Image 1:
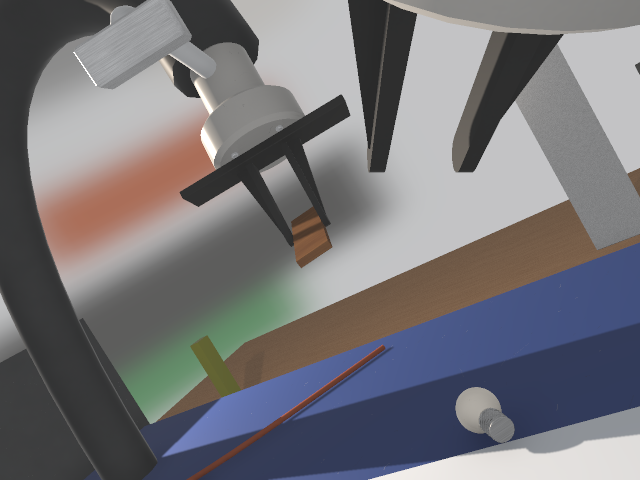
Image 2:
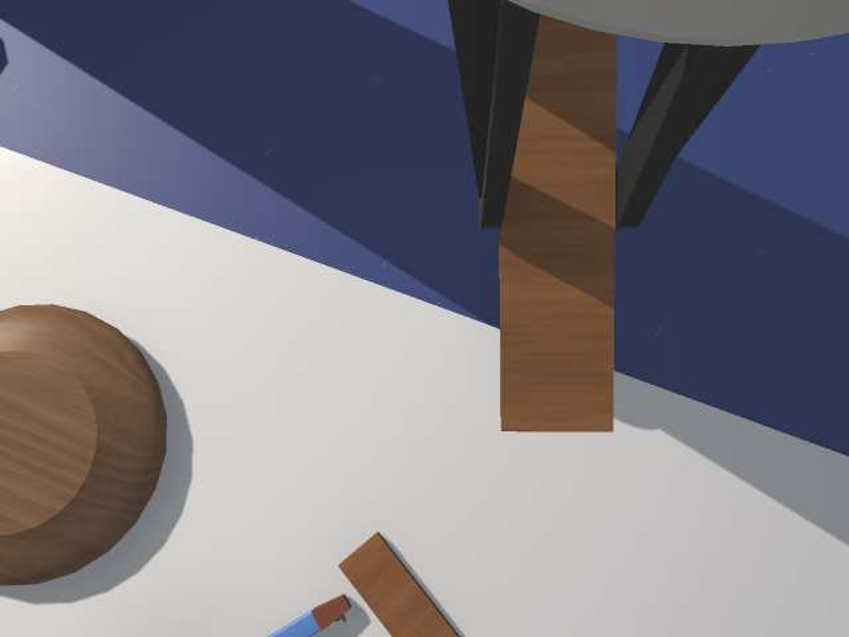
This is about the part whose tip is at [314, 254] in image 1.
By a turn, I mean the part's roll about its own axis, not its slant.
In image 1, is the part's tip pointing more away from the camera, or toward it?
Toward

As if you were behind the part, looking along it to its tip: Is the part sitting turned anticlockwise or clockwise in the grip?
Clockwise

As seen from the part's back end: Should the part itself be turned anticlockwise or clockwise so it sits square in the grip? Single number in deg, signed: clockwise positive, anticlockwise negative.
-4.2

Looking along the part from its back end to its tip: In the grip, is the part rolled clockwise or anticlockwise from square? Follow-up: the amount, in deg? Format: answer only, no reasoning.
4.2° clockwise
